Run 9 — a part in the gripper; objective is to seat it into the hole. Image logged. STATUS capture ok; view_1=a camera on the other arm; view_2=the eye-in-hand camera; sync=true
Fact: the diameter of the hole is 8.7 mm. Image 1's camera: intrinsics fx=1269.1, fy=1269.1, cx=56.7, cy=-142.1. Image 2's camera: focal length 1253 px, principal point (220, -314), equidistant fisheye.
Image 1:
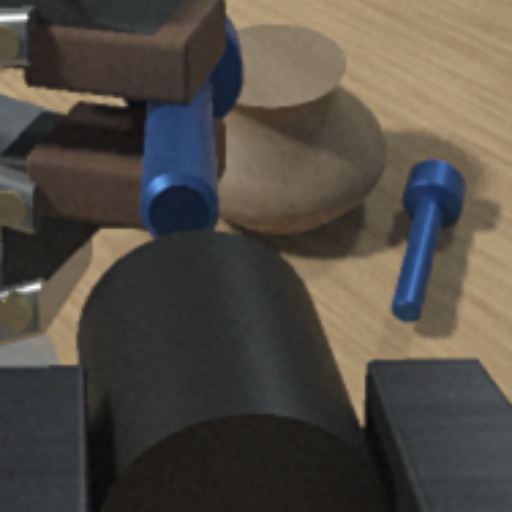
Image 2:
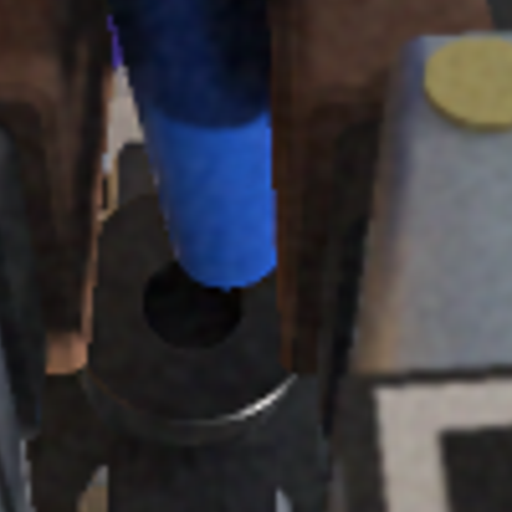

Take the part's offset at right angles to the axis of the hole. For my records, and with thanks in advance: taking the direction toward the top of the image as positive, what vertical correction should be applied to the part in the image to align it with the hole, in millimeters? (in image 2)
-1 mm
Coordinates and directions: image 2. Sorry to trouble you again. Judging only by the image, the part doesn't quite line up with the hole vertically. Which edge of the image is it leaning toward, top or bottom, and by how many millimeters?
Top, 1 mm
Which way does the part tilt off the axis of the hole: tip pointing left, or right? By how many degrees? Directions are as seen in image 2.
Right, 7.6°
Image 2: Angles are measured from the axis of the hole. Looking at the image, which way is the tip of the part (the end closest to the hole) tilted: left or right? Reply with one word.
right
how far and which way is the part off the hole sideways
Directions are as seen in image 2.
2 mm right
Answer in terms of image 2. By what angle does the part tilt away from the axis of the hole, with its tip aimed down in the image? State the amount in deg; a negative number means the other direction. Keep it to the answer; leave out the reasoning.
7.5
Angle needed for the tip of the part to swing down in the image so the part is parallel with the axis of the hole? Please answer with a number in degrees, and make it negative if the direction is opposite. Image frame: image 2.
-7.5
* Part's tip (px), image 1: (179, 214)
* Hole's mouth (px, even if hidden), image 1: (196, 333)
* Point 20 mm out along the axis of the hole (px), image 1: (169, 215)
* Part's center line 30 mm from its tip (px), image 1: (179, 115)
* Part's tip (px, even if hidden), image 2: (229, 241)
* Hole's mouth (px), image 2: (193, 302)
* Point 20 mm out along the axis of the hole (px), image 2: (204, 238)
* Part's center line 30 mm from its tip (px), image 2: (191, 20)
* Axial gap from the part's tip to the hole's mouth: 17 mm
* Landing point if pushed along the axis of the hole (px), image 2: (216, 295)
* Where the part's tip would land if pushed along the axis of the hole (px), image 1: (204, 315)
